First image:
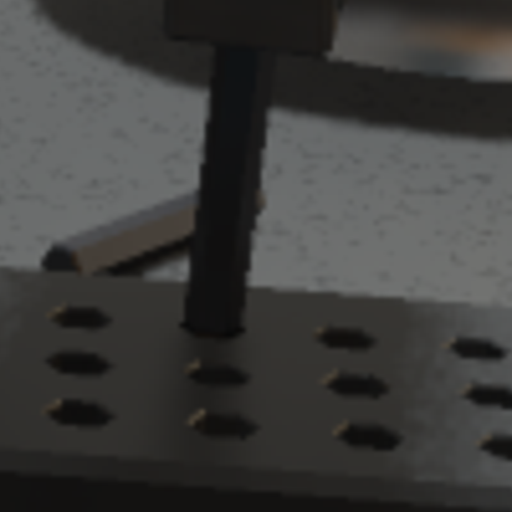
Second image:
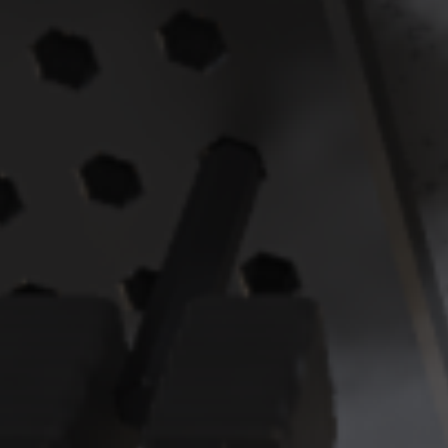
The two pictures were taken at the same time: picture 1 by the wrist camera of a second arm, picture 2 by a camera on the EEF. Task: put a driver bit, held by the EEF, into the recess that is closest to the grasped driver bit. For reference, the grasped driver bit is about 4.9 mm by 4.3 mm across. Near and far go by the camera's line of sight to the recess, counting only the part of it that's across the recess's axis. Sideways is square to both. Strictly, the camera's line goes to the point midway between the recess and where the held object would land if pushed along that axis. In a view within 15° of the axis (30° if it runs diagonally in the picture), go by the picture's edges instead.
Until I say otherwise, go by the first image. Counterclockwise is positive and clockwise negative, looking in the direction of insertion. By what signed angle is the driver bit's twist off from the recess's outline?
-9°
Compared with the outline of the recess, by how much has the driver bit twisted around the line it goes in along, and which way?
Clockwise, 9°.
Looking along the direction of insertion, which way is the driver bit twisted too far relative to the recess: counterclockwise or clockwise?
clockwise
